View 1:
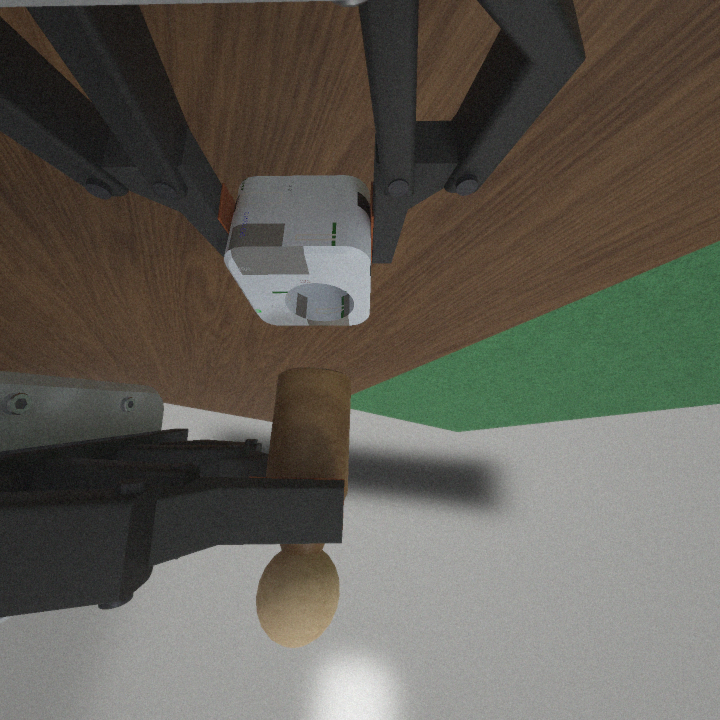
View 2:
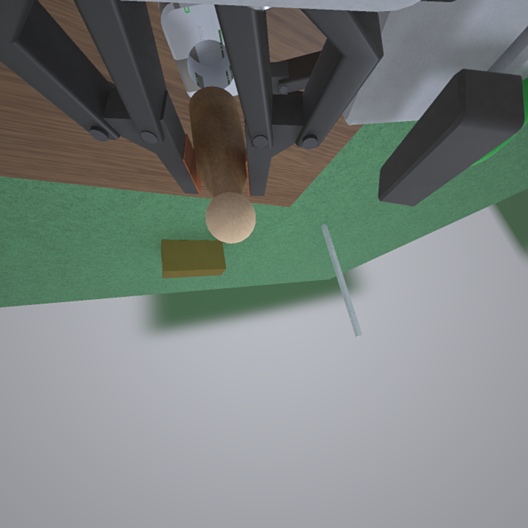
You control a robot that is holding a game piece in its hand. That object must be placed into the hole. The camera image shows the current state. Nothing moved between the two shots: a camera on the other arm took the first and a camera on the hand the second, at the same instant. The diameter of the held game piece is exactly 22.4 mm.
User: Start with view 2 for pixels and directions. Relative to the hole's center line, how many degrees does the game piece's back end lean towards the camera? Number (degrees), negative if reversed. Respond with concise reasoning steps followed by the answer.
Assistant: If it were straight, the game piece would be seen about 42° from end-on
It's seen about 41° from end-on
Its back end leans 42 - 41 = 1° nearer to the camera, so its leading end points further from the camera
=> 1
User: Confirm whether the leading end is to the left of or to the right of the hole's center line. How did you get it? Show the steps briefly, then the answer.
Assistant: Leading end at (214, 110), hole at (212, 68)
Gap along the axis ≈ 25.1 mm
Pushed straight in, it lands at (205, 68)
Its miss has a component of 6.0 px to the left
Scale that way ≈ 2.07 px/mm
Offset = 6.0 / 2.07 = 2.9 mm
=> Left
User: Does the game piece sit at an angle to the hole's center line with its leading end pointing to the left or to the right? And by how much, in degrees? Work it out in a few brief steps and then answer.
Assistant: Leading end at (214, 110)
50 mm back along its center line: (229, 207)
If it were straight, that would be at (232, 208)
The difference has a component of 3.4 px to the left
At about 2.44 px/mm, that's 3.4 / 2.44 = 1.4 mm
Its back end leans asin(1.4 / 50) = 2° that way, so its leading end points to the right
=> 2° right
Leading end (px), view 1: (315, 378)
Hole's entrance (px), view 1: (319, 304)
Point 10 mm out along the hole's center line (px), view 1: (318, 330)
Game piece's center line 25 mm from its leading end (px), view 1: (308, 463)
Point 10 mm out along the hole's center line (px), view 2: (215, 84)
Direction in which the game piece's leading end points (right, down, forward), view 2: [-0.18, -0.96, 0.23]
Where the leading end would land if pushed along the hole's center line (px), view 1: (319, 308)
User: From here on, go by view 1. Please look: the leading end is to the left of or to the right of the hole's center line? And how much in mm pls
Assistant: 0.0 mm
